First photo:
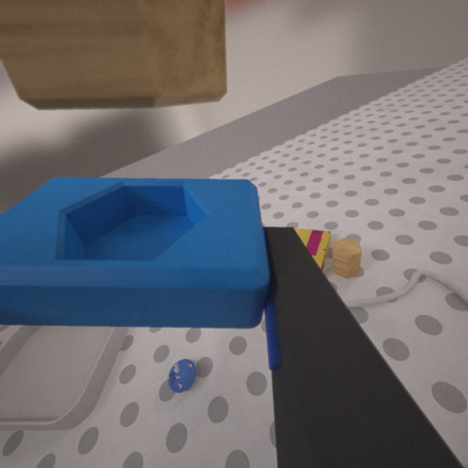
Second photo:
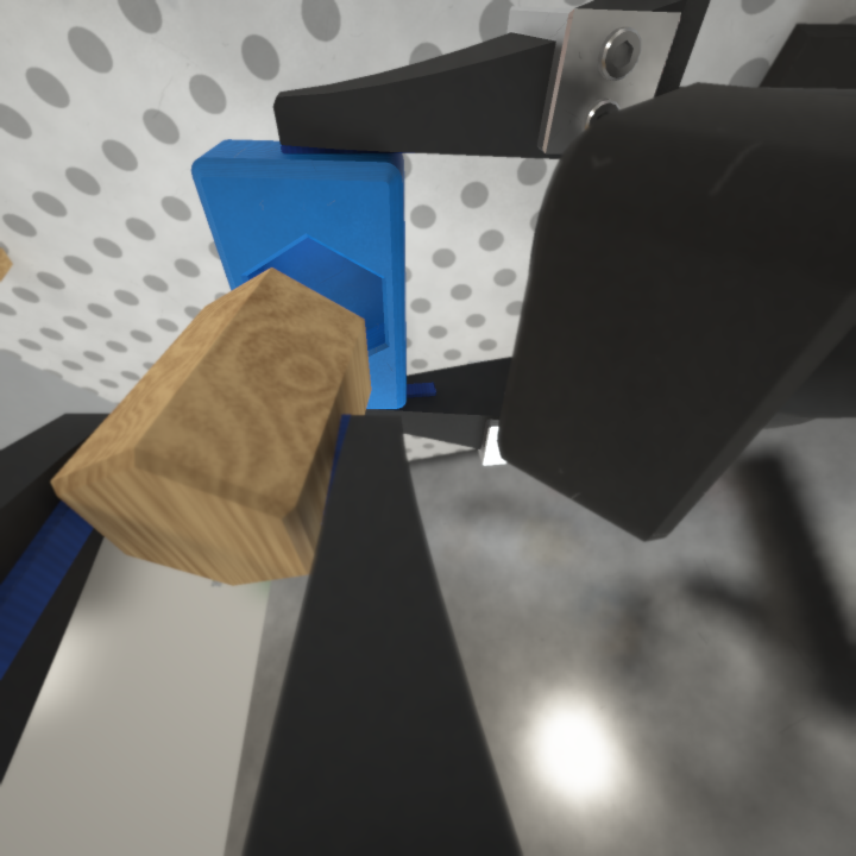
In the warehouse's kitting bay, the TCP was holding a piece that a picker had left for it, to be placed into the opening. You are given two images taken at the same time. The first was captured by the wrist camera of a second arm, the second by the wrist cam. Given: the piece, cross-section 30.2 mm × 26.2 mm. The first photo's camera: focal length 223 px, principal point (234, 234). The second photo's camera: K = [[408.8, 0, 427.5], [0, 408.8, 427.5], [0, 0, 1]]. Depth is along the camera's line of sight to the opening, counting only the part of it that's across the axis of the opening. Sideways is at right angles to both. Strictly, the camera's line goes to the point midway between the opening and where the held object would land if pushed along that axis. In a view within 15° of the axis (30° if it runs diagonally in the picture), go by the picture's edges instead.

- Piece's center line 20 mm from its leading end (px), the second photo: (251, 430)
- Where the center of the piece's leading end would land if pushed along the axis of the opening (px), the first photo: (161, 212)

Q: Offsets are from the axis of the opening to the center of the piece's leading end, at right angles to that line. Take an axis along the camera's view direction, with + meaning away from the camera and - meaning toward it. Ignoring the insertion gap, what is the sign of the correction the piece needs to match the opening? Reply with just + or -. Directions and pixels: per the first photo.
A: +

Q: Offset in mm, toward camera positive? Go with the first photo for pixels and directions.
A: 2.9 mm
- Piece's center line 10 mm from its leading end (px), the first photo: (115, 19)
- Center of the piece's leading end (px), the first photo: (134, 103)
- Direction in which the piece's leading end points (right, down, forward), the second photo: [0.10, -0.73, 0.67]
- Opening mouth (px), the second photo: (320, 313)
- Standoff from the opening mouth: 21.6 mm
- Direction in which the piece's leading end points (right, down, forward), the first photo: [0.02, 0.84, 0.55]
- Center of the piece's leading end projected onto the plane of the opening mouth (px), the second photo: (317, 287)
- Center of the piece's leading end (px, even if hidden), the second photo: (296, 346)
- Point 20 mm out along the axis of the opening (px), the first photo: (101, 113)

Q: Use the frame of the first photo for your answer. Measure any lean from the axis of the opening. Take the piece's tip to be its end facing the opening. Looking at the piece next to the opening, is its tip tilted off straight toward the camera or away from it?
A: Its tip is tilted off toward the camera.

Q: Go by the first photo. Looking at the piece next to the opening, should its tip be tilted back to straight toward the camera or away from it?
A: Its tip should be tilted back away from the camera.

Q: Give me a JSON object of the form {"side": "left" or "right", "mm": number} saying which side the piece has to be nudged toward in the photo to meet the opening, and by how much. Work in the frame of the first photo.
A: {"side": "left", "mm": 5.4}

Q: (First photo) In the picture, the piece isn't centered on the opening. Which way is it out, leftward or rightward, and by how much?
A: Rightward, 5.4 mm
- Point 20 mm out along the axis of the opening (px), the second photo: (303, 369)
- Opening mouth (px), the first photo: (134, 211)
